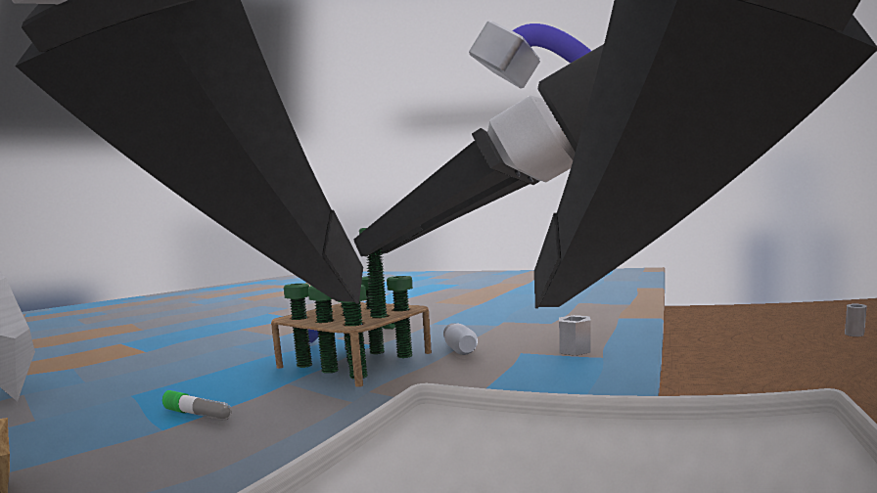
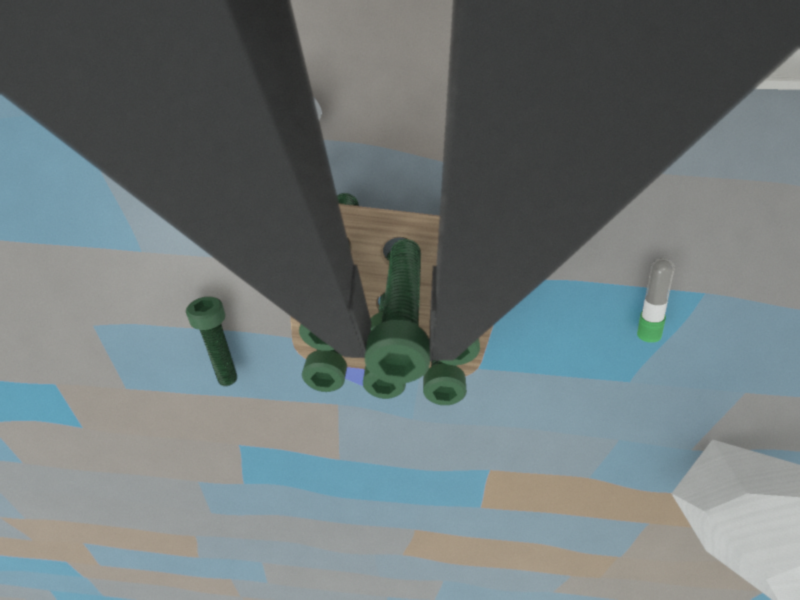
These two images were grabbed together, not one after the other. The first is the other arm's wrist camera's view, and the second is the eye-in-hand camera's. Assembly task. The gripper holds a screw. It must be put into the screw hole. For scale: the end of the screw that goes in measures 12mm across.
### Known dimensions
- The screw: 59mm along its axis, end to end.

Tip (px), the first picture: [378, 315]
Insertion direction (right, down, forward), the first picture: [0.06, 1.00, 0.03]

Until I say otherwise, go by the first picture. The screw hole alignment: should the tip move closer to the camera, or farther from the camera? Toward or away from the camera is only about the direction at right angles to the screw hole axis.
Farther

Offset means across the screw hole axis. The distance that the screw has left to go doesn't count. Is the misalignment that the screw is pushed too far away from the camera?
No
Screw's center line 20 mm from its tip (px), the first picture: [376, 286]
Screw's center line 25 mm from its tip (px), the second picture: [402, 290]
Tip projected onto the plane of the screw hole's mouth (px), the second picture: [406, 250]
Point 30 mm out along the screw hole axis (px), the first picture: [376, 272]
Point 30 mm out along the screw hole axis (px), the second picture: [394, 301]
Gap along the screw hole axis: 1 mm
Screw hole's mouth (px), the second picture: [399, 253]
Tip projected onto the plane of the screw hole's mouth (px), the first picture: [378, 317]
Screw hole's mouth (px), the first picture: [379, 316]

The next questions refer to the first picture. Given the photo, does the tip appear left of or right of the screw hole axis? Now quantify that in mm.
0 mm
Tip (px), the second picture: [406, 251]
